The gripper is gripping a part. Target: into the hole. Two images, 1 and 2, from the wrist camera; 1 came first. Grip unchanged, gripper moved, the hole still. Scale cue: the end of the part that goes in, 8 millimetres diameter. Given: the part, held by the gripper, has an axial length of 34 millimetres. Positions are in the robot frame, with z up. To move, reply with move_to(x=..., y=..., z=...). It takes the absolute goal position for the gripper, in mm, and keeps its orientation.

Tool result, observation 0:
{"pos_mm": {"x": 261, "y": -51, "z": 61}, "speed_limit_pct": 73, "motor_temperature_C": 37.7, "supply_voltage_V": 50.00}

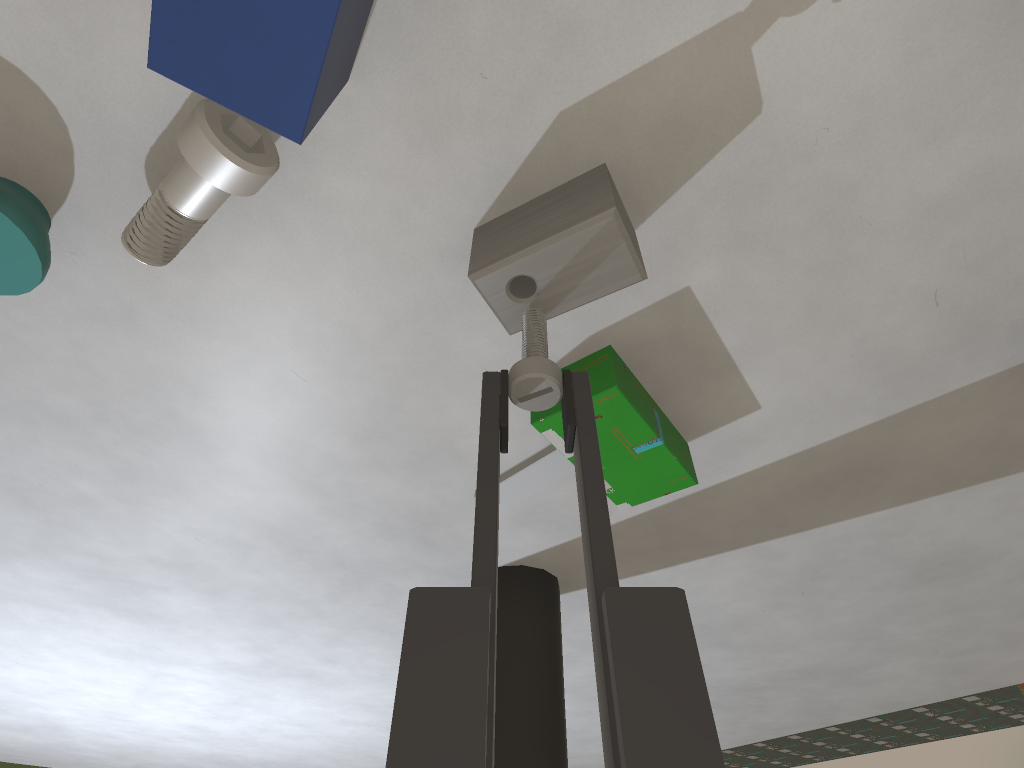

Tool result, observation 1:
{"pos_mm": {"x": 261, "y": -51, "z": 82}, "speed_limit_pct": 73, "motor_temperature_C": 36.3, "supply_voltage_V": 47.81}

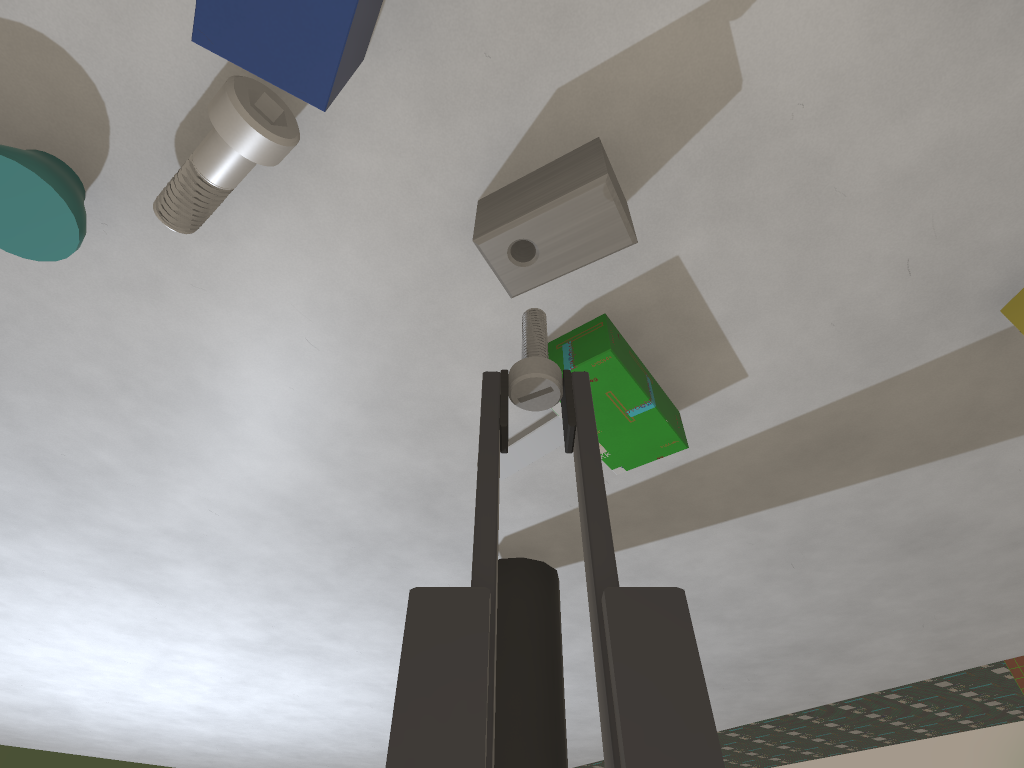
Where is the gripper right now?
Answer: {"x": 261, "y": -51, "z": 82}
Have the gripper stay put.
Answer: move_to(x=261, y=-51, z=82)
